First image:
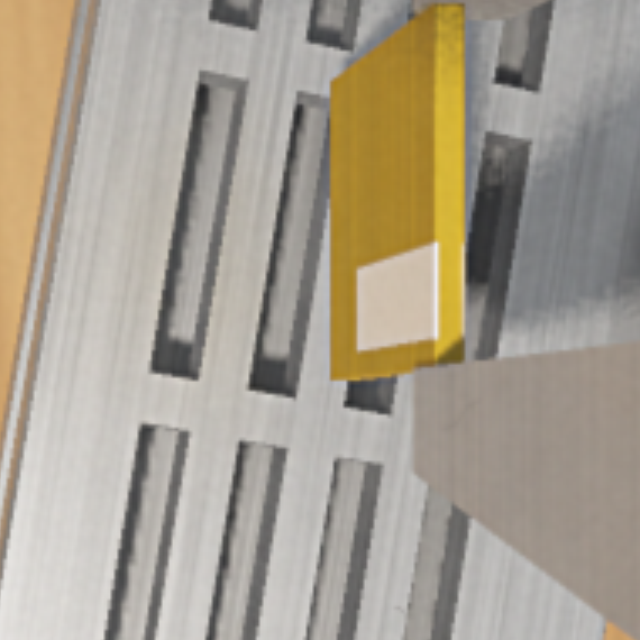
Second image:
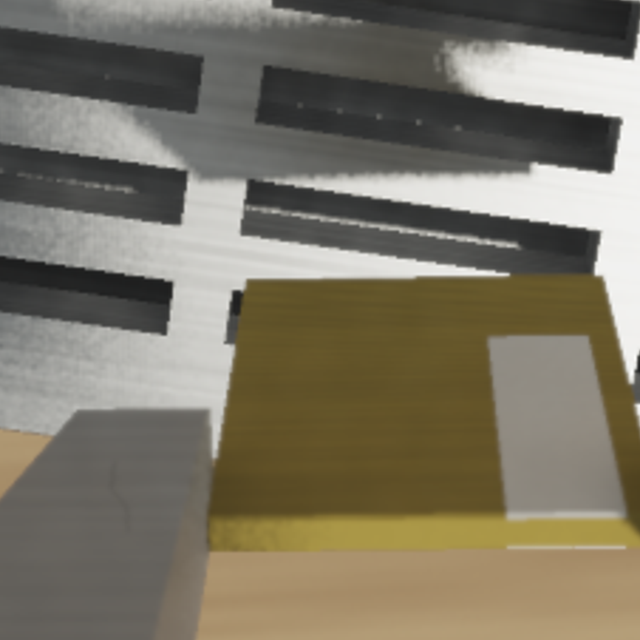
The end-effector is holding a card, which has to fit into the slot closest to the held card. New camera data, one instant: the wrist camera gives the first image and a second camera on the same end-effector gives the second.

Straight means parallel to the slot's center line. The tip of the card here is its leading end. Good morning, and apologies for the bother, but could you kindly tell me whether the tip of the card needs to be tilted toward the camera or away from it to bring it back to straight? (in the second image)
Away

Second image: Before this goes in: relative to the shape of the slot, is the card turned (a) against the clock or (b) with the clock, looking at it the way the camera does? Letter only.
a

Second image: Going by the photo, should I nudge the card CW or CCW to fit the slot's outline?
Nudge it 10° CW.

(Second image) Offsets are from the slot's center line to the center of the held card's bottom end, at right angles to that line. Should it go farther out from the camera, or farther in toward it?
Farther out from the camera, 0.6 mm.

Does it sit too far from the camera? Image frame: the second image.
No.

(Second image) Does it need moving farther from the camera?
Yes.
